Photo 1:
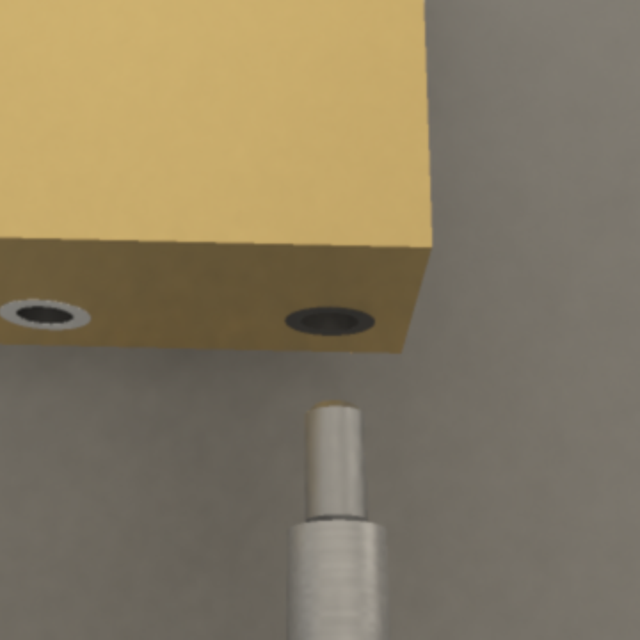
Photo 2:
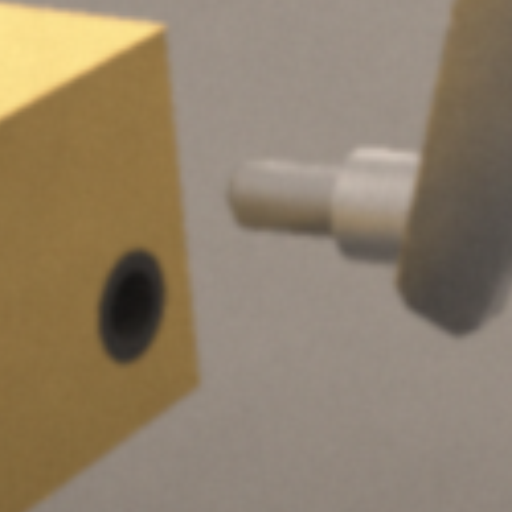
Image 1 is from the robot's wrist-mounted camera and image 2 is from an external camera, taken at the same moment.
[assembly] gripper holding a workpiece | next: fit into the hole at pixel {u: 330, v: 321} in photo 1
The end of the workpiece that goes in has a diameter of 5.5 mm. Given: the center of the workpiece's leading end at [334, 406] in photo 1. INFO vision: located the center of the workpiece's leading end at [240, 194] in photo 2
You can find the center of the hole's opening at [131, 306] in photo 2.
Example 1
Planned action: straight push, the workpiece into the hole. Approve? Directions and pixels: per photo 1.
No. Swing the workpiece's tail end 2° away from the viewer, pivoting on its leading end. Move the workpiece 1 mm to the left and 12 mm away from the viewer. Then slide it straight in.
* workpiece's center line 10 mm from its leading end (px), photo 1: [336, 519]
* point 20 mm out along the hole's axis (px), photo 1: [328, 519]
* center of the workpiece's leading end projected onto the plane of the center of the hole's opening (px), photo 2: [119, 174]
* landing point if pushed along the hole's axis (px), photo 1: [335, 283]
